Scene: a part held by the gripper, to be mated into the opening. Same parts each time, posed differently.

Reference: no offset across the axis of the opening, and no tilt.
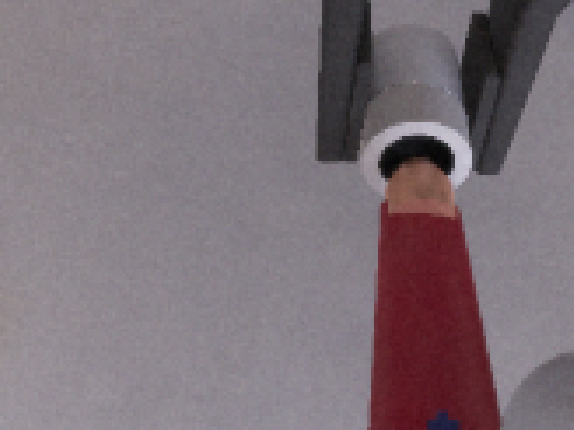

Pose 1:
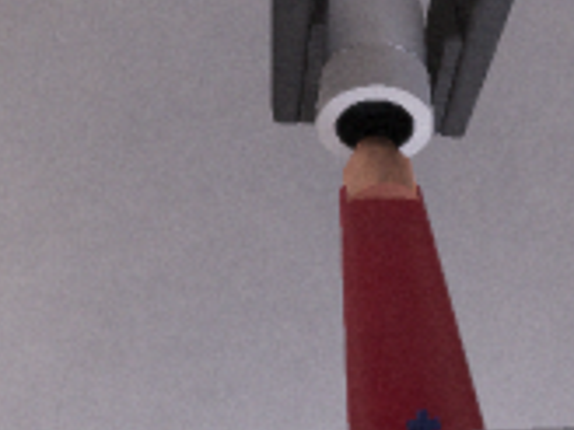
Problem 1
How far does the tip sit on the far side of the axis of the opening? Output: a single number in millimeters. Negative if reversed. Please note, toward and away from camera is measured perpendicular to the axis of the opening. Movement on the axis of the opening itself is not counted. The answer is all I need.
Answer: 2.7
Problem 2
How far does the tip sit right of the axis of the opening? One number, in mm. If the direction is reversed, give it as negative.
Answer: -0.2
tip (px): (374, 148)
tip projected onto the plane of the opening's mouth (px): (373, 140)
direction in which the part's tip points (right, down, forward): [-0.10, -0.65, 0.76]

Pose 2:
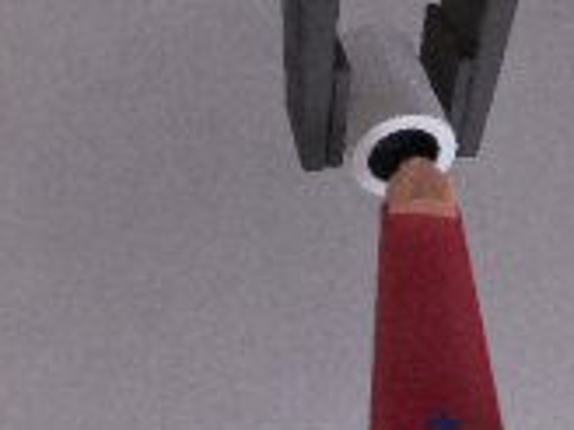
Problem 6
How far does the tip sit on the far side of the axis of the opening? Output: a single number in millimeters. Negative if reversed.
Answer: -1.5
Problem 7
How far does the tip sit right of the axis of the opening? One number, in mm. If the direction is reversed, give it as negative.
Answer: 1.2
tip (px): (417, 169)
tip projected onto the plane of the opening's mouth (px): (409, 147)
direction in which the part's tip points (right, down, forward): [-0.01, -0.58, 0.82]

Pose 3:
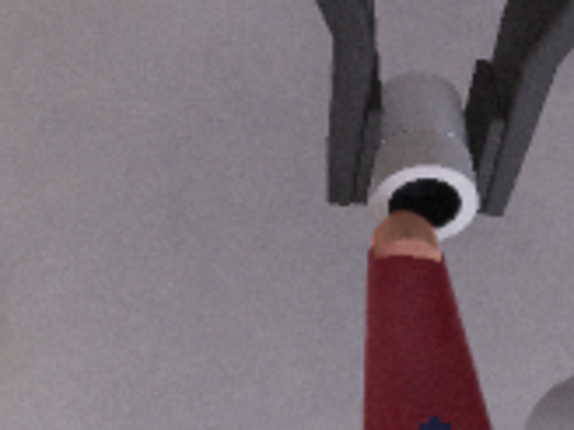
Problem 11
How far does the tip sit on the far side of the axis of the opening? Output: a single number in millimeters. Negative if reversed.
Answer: 1.6
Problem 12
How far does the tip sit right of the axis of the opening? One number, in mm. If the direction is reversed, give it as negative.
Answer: -3.7
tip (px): (401, 223)
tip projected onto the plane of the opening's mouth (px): (401, 215)
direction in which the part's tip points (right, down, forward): [-0.04, -0.41, 0.91]

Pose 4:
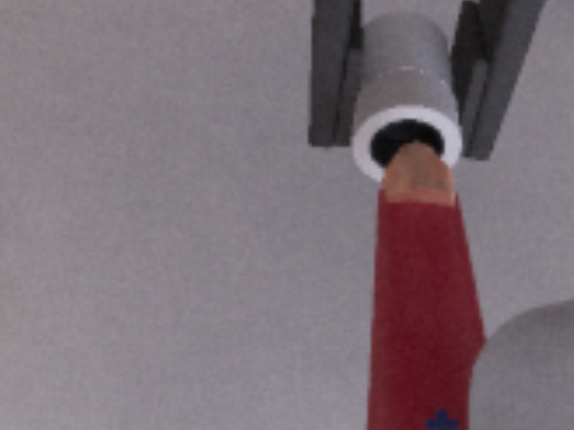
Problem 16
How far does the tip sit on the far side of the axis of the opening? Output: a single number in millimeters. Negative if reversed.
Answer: -3.0
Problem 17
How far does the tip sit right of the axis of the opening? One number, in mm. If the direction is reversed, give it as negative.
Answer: 1.1
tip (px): (415, 154)
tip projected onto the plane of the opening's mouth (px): (413, 132)
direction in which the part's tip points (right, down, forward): [-0.01, -0.62, 0.78]

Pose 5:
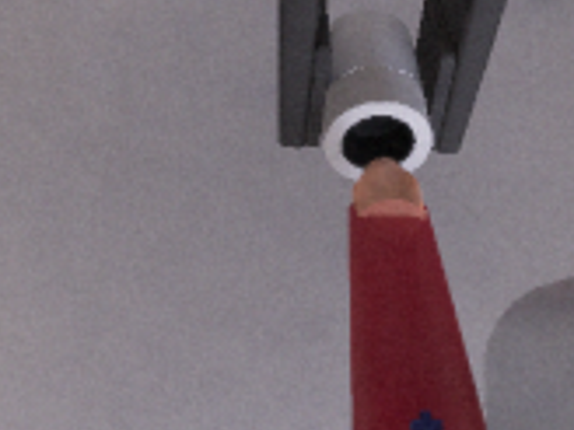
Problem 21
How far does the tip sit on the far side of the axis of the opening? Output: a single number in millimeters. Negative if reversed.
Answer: -0.1
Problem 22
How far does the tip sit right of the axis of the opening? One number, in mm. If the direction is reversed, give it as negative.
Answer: 0.1
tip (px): (382, 170)
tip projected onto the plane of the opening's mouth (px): (379, 143)
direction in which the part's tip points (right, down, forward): [-0.08, -0.58, 0.81]

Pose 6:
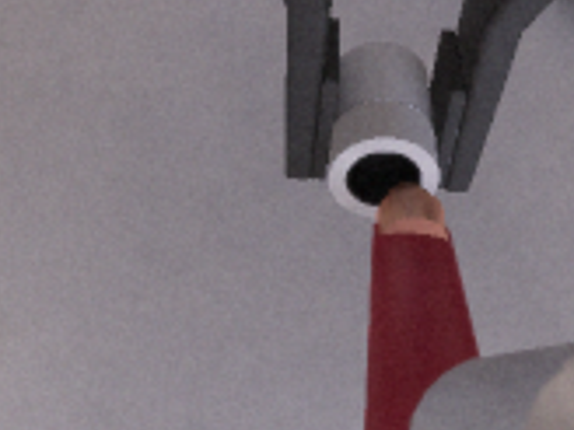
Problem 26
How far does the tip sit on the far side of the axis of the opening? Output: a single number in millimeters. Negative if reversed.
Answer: 3.0
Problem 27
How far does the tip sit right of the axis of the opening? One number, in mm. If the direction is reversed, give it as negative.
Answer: 3.4
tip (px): (408, 194)
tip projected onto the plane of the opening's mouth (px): (407, 193)
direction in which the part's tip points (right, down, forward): [-0.02, -0.50, 0.87]

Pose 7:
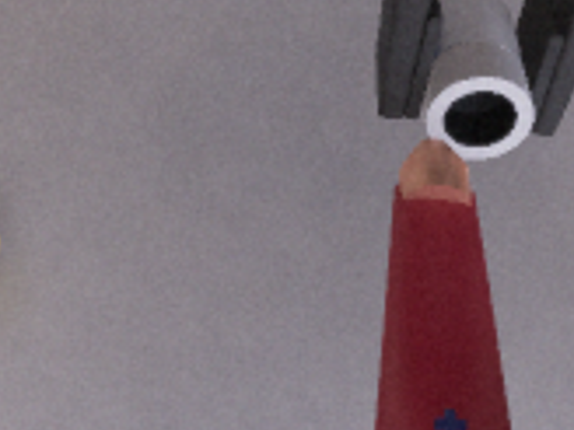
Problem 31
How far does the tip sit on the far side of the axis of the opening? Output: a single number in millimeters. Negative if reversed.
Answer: -2.0
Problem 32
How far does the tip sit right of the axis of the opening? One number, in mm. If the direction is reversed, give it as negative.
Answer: -7.5
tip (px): (432, 150)
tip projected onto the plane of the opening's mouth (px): (429, 116)
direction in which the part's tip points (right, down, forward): [0.02, -0.64, 0.77]
